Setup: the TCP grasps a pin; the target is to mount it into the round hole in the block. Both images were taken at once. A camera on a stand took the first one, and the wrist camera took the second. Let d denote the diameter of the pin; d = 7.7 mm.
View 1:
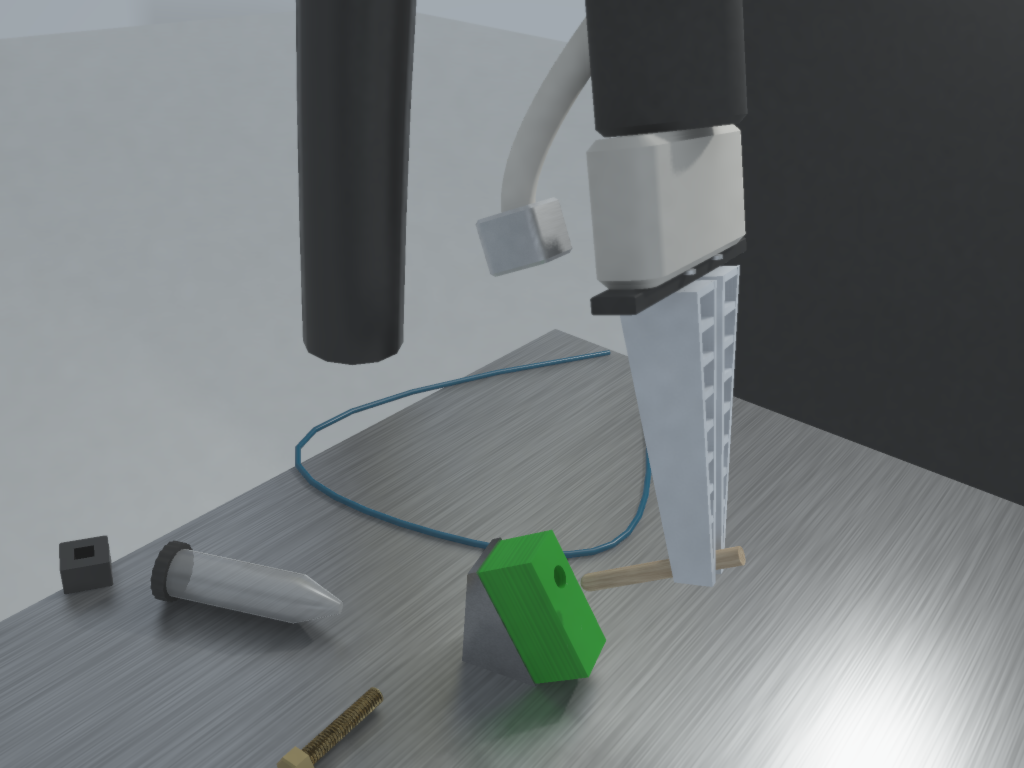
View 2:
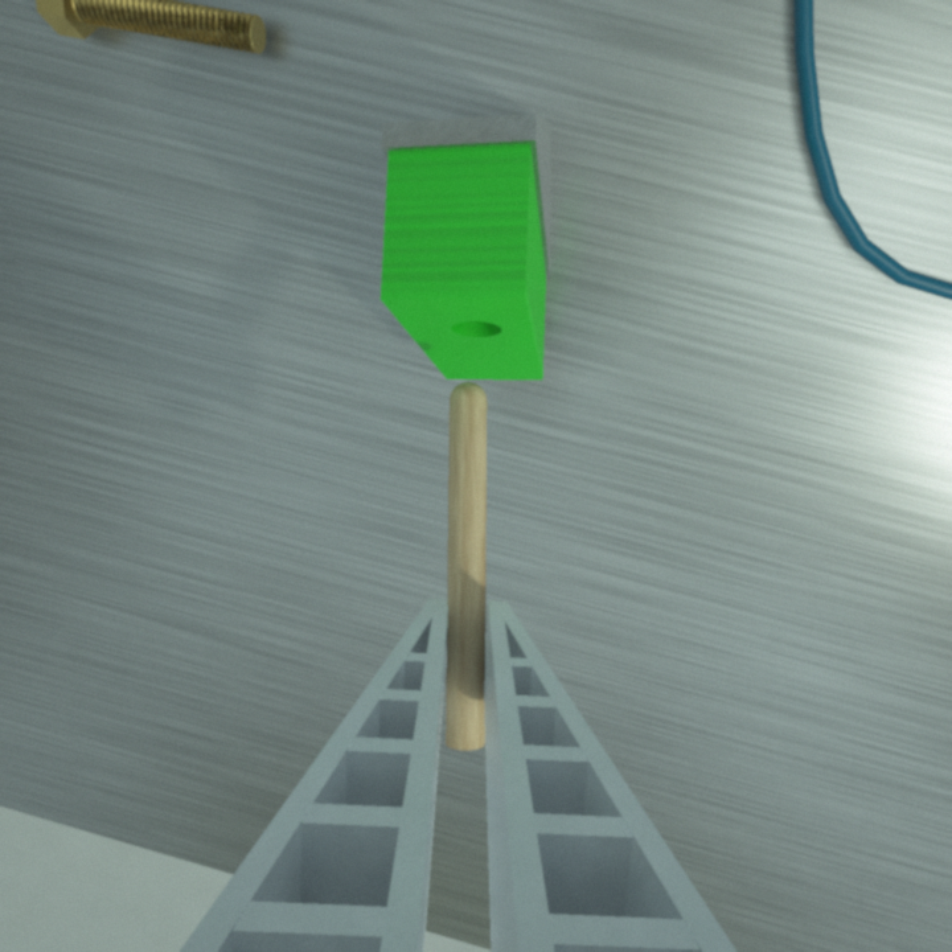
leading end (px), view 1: [581, 583]
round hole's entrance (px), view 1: [560, 576]
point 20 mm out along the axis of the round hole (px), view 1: [600, 569]
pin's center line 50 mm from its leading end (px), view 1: [690, 564]
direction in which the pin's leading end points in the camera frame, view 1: [-0.84, 0.25, 0.48]
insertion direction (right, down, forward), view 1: [-0.83, 0.25, 0.51]
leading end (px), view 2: [468, 382]
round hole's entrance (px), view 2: [476, 329]
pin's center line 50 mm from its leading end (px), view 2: [466, 631]
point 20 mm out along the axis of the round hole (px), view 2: [472, 429]
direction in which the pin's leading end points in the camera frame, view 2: [0.01, -1.00, 0.07]
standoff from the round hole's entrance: 9.8 mm
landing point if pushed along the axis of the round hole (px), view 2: [470, 335]
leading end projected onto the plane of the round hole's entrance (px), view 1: [562, 587]
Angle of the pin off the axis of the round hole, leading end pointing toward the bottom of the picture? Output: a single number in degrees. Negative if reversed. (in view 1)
0
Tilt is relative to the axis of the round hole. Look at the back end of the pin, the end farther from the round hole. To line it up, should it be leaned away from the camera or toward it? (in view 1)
Toward it
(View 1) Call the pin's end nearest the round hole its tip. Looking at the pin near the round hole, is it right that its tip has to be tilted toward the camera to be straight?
No
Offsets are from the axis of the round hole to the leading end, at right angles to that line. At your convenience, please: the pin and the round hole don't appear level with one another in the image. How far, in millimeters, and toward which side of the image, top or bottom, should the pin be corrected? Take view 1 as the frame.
Toward the top, 4.5 mm
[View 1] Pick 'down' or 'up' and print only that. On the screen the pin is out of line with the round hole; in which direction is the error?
down
